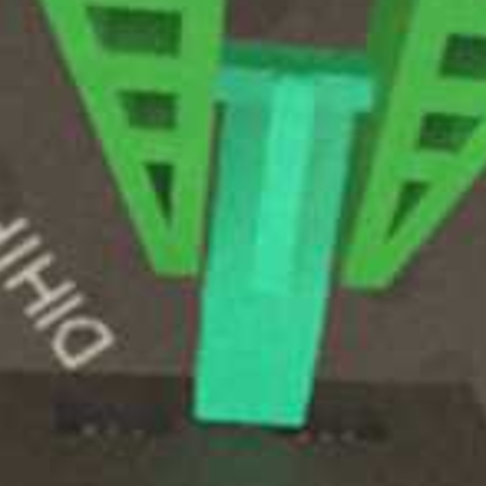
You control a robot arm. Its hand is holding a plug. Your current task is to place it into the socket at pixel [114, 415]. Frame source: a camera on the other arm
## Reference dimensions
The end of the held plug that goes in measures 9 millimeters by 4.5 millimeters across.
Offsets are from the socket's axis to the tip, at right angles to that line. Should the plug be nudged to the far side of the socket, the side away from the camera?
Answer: No
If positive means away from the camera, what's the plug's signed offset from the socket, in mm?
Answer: +2.2 mm
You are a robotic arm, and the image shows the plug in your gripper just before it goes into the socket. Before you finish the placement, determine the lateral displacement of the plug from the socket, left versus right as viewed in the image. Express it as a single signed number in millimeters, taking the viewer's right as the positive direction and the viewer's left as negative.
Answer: +11.1 mm
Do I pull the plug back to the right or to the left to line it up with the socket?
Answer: left
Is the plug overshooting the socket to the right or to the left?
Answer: right
